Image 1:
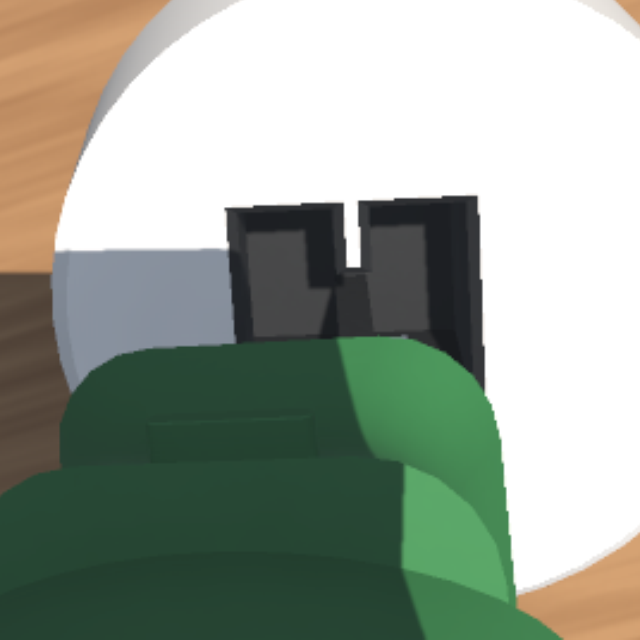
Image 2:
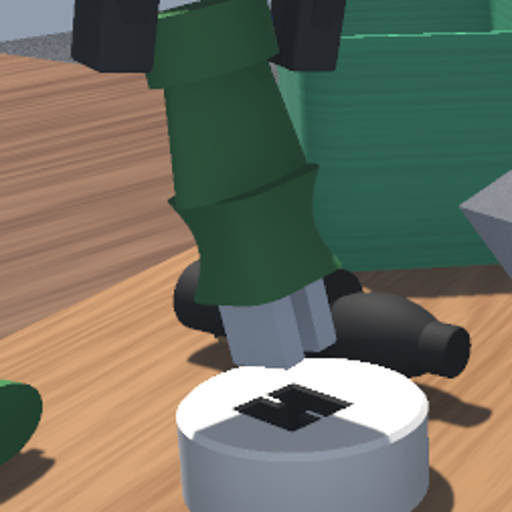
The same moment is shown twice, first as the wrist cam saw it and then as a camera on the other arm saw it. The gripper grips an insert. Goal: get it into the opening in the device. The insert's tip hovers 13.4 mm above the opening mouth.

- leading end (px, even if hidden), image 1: [307, 445]
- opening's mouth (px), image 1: [357, 316]
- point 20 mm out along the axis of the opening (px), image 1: [372, 450]
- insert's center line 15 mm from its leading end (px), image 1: [282, 533]
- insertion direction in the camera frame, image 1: [0.12, -0.27, 0.96]
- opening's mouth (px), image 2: [292, 406]
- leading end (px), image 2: [285, 353]
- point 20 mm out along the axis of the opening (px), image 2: [288, 313]
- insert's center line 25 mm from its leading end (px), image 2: [255, 231]
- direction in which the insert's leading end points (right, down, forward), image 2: [0.19, 0.92, 0.34]
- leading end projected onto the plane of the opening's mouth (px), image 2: [289, 416]
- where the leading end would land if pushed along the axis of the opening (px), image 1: [303, 357]
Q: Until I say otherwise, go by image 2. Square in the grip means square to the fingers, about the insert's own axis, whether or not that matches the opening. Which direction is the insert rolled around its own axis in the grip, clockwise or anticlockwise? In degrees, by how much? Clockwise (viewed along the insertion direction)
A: 7° anticlockwise
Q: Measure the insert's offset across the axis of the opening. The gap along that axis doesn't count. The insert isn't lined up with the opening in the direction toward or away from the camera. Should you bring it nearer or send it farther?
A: Farther
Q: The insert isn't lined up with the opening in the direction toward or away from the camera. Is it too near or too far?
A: Too near
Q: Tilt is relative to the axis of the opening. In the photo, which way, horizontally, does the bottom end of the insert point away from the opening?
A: Right
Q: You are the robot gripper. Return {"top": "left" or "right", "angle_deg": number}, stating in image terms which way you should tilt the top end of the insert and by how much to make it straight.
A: {"top": "right", "angle_deg": 10}
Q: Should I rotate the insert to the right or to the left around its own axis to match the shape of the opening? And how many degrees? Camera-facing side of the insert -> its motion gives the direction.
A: 3° left
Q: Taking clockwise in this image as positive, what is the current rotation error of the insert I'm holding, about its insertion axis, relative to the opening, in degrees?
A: -3°
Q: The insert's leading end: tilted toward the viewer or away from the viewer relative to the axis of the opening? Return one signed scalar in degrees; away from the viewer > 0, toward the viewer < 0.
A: -2
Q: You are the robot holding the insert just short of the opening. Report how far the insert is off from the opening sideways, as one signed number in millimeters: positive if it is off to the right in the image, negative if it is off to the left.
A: -1 mm
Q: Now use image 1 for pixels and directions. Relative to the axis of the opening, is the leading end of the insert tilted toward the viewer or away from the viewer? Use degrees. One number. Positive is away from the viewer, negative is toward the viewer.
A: 9
